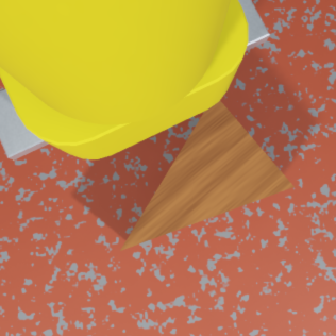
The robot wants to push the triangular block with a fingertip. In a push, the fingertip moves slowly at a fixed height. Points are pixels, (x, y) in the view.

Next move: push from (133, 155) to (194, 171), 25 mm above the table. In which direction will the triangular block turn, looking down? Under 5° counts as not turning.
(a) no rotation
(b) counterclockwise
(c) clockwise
a

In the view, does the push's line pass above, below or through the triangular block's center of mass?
Through it

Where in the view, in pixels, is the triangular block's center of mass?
(206, 179)

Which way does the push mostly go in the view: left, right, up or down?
right
